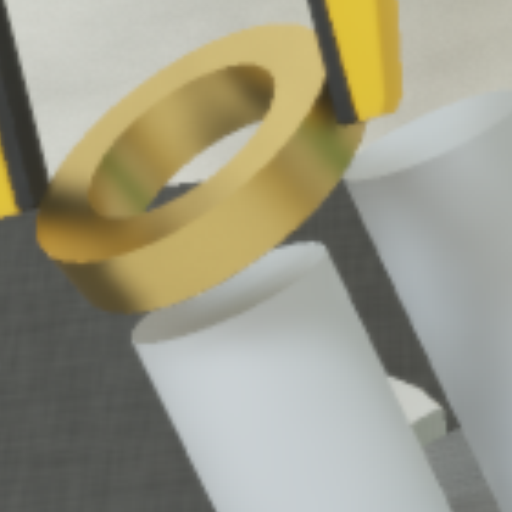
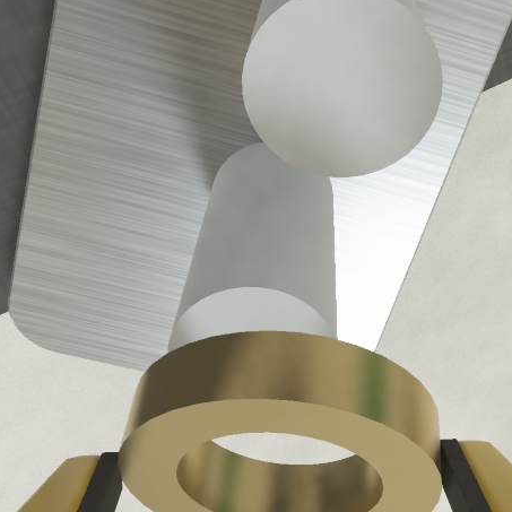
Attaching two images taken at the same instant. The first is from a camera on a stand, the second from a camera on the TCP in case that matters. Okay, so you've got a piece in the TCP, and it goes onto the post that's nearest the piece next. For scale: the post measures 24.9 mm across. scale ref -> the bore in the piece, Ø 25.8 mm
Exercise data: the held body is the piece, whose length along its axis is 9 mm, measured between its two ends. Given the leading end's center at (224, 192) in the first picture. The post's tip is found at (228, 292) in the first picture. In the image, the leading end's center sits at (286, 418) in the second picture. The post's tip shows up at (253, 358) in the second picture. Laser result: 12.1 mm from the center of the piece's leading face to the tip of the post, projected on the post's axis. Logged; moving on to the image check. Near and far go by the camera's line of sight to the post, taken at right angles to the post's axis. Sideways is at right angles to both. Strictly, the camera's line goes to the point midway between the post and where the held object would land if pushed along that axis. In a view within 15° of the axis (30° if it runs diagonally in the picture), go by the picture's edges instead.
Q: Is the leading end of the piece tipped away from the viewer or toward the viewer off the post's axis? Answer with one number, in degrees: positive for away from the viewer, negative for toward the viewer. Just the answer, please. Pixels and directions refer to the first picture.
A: 14
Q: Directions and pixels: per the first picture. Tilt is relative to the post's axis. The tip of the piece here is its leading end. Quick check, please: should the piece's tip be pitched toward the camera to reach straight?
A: Yes
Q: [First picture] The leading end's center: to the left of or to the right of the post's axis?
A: Right
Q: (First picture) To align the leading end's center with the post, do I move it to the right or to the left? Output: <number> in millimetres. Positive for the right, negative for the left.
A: -5
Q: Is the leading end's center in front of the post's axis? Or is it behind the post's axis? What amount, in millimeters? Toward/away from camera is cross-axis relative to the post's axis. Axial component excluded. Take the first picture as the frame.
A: In front, 3 mm
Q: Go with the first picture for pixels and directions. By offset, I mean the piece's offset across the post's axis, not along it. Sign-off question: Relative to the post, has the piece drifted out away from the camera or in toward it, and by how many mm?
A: In toward the camera, 3 mm
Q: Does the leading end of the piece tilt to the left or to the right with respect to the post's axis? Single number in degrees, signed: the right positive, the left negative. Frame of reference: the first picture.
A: 12
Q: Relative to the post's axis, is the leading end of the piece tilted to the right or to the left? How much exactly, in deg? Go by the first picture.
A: Right, 12 deg
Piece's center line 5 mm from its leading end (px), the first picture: (200, 163)
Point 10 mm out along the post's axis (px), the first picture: (194, 220)
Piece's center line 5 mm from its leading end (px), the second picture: (283, 454)
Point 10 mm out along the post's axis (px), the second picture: (247, 406)
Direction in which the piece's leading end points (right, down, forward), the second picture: [0.05, -0.68, 0.73]
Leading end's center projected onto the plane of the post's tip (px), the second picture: (290, 359)
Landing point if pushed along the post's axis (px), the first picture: (267, 280)
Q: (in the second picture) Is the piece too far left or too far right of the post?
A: right
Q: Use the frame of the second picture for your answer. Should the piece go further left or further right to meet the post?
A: left
